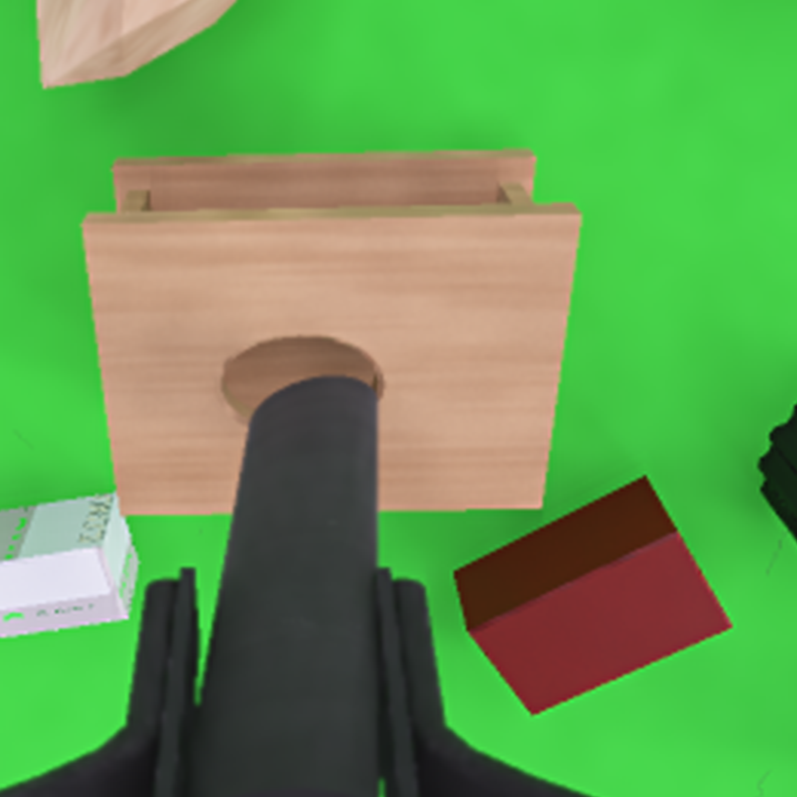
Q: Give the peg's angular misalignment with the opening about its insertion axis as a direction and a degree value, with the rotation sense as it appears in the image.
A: anticlockwise 26 deg
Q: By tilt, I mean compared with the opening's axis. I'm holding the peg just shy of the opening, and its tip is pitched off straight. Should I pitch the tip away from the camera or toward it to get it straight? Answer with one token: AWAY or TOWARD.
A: AWAY
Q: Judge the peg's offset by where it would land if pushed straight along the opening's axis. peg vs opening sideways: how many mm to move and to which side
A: 1.5 mm, left
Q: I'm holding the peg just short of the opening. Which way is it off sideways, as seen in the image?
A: Right.
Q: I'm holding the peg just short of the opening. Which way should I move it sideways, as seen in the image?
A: Left.
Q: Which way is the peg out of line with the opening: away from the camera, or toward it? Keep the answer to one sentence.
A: It is out of line away from the camera.
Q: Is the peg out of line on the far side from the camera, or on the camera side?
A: On the far side from the camera, 3.1 mm.
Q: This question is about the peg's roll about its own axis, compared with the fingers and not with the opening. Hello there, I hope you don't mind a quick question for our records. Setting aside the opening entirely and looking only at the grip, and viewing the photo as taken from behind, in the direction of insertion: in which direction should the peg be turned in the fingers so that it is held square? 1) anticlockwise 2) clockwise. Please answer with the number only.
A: 2
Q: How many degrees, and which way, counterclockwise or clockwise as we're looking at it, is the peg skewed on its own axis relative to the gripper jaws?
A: 27 degrees counterclockwise
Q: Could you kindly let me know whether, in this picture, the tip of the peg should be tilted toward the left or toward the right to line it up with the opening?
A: The tip should be tilted toward the left.
